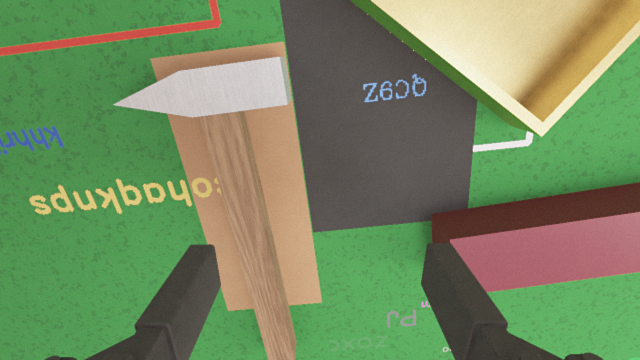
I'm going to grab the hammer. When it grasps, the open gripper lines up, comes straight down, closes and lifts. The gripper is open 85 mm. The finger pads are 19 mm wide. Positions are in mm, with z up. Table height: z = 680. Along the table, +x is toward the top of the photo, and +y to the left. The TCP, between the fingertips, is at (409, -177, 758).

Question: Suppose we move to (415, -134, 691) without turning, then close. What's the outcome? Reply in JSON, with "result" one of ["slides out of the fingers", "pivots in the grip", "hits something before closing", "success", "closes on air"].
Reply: {"result": "success"}

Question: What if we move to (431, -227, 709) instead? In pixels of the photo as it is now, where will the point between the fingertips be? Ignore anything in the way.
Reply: (411, 173)

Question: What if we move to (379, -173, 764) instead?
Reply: (309, 328)
